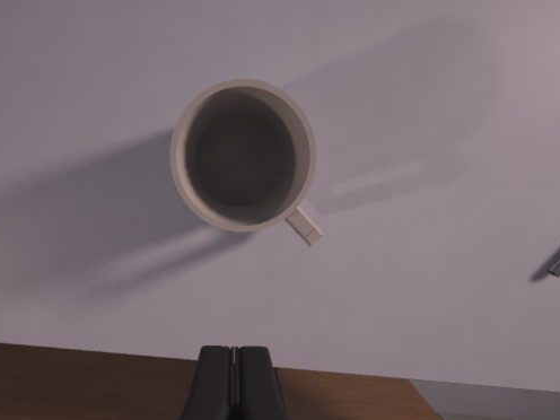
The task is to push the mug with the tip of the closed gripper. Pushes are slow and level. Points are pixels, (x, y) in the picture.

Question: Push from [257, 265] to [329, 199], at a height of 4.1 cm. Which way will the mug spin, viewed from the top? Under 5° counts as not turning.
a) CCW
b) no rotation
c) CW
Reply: a
